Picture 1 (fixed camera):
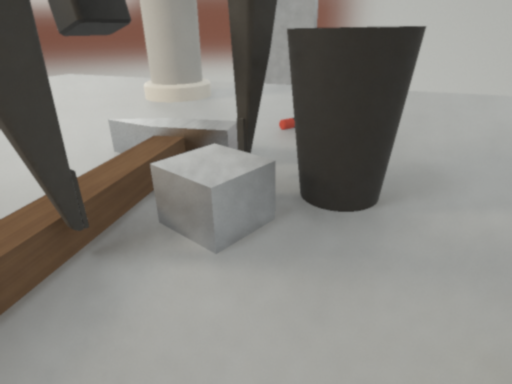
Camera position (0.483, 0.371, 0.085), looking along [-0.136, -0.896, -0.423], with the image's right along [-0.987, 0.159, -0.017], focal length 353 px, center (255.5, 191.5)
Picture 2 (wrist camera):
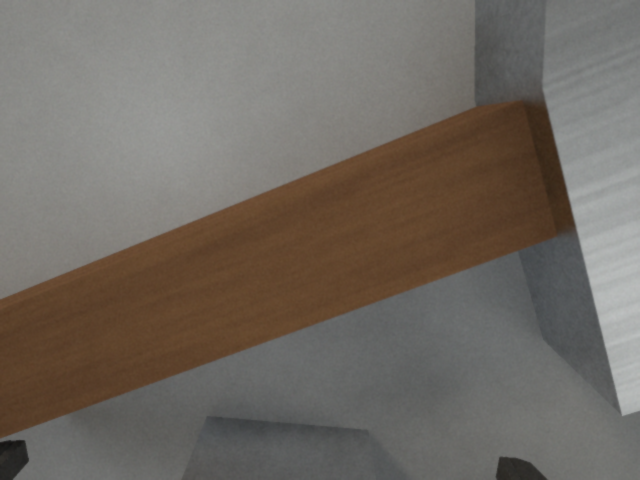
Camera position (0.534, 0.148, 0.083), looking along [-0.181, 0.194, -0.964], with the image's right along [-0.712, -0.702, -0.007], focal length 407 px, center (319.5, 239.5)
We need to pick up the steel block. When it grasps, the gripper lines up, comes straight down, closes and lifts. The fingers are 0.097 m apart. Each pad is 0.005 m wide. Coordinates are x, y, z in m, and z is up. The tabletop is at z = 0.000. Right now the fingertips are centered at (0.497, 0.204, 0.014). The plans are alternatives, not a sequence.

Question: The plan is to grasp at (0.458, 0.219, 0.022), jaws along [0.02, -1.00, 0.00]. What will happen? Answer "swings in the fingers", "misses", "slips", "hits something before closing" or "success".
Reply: slips

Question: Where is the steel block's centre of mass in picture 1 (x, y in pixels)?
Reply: (215, 192)

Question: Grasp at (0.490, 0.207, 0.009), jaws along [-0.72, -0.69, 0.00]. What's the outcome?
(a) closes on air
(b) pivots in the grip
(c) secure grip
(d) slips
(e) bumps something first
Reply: c

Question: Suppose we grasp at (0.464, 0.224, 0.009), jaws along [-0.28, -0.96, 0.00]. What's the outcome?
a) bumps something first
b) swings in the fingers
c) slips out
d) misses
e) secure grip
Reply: c

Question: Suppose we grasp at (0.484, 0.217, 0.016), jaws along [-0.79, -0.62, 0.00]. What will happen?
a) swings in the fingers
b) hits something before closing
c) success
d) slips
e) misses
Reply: b

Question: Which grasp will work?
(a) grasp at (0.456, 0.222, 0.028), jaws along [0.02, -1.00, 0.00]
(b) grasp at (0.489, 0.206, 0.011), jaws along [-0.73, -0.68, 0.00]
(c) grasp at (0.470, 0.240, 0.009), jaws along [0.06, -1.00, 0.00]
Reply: (b)
